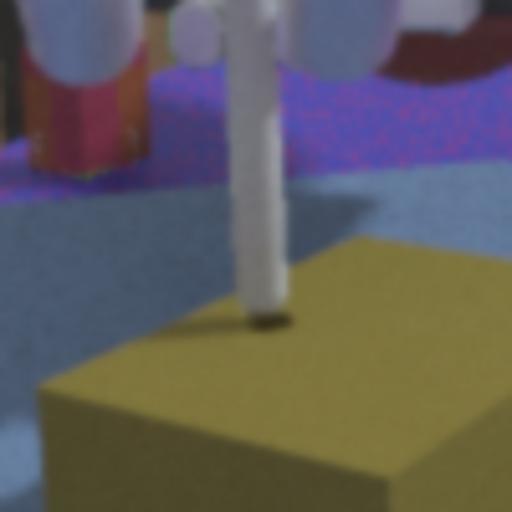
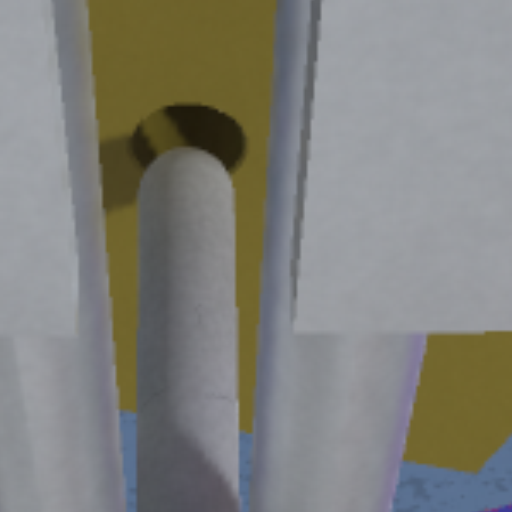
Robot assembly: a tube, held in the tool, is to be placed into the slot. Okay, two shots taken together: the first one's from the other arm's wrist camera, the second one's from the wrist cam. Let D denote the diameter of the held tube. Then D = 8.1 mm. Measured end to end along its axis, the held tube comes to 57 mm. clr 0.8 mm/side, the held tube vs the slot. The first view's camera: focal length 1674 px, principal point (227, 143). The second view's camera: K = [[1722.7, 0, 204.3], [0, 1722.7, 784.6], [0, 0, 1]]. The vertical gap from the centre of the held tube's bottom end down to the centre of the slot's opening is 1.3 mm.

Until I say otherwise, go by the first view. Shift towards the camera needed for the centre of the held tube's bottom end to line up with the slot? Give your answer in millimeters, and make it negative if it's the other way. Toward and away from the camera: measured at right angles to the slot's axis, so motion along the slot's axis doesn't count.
0.0
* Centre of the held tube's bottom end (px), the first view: (262, 313)
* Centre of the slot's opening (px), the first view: (263, 321)
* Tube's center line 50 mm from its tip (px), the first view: (249, 7)
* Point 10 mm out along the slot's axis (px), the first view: (261, 262)
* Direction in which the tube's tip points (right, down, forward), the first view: [0.05, 0.97, 0.23]
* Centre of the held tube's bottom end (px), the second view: (186, 160)
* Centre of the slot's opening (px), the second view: (187, 147)
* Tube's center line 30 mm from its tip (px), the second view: (187, 465)
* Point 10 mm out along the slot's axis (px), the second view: (188, 243)
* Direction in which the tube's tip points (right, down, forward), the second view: [-0.01, -0.93, 0.36]
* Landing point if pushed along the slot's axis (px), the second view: (185, 147)
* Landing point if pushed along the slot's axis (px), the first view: (262, 321)
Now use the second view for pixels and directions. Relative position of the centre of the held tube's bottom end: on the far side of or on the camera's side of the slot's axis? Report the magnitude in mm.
Far side, 0.1 mm
